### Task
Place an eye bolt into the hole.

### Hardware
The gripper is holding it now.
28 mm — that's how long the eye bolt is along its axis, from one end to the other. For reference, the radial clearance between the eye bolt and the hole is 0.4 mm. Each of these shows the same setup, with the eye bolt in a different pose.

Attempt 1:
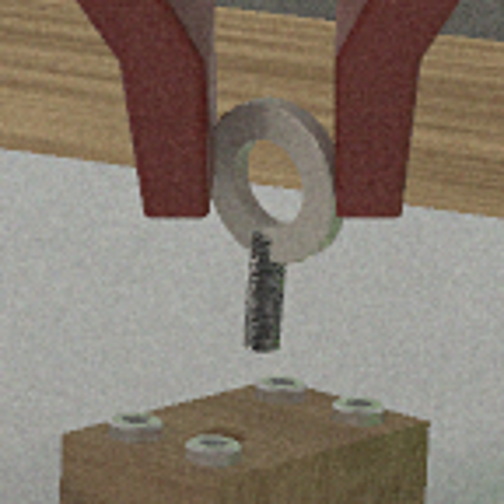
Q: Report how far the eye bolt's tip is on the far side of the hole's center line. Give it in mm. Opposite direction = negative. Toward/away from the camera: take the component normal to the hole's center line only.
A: -0.2
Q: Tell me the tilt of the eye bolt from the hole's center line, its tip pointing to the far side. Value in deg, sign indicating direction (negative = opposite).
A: 11
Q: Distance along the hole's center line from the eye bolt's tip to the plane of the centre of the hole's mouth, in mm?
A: 10.0 mm

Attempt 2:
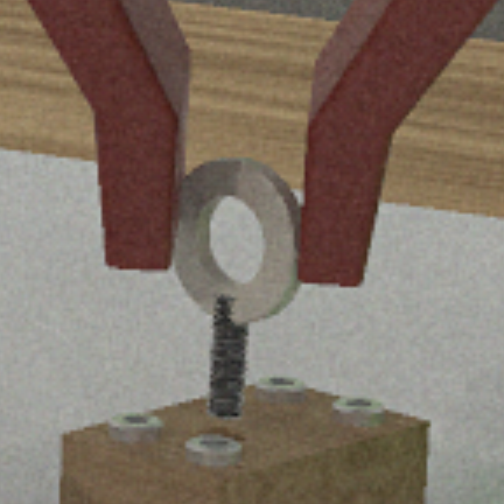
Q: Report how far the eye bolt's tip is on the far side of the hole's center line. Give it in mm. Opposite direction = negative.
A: -2.4
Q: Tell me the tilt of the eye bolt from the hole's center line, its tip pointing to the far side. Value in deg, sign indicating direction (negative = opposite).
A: -1
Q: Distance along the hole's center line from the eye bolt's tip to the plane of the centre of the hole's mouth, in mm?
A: 2.8 mm

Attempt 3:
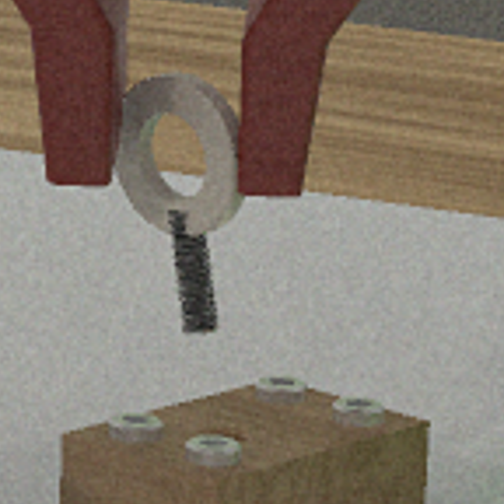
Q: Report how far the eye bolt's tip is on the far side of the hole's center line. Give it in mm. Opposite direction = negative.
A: 0.2
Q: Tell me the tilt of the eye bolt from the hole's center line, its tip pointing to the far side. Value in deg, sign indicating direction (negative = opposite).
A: -1
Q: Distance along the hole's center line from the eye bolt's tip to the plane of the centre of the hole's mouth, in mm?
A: 11.2 mm

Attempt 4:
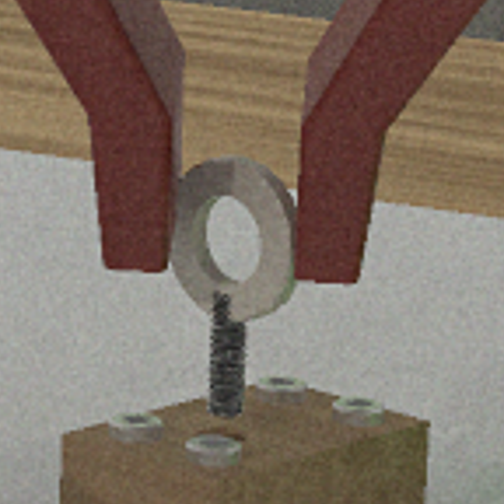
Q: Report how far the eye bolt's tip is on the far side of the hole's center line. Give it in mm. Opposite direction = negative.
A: 0.0
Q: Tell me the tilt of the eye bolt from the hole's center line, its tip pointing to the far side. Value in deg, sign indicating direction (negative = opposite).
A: 0
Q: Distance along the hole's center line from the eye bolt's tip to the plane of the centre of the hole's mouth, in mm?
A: 2.4 mm

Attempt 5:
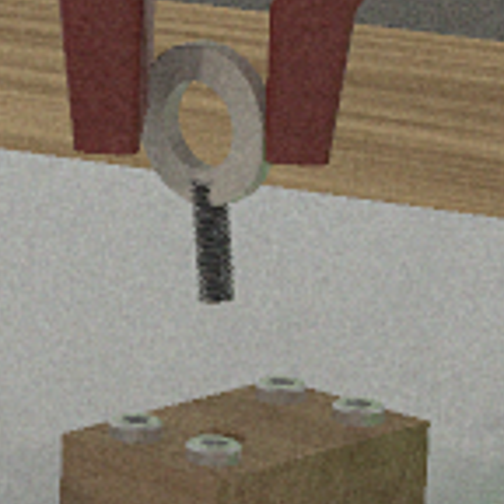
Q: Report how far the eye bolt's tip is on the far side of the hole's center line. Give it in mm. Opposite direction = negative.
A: 0.5
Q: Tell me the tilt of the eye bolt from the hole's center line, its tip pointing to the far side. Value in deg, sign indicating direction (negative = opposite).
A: 0
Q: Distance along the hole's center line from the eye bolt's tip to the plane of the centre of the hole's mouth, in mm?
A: 14.6 mm

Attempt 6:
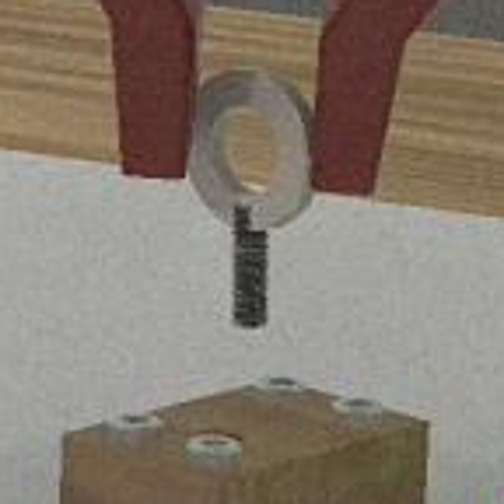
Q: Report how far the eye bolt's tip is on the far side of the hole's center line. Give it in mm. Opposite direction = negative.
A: 2.9
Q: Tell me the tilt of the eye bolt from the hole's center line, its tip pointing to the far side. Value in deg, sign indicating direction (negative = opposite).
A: -1
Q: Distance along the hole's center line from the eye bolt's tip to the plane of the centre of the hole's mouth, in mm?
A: 11.4 mm

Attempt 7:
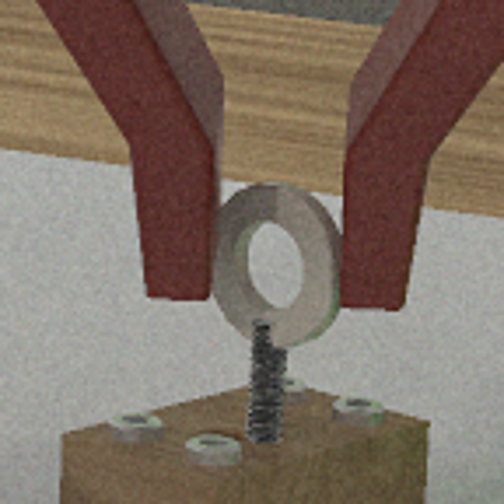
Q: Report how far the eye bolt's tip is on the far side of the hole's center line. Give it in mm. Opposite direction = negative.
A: -1.6
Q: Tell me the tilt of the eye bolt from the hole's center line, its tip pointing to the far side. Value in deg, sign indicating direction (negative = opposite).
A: -1
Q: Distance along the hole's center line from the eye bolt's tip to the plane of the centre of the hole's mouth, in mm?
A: 0.2 mm
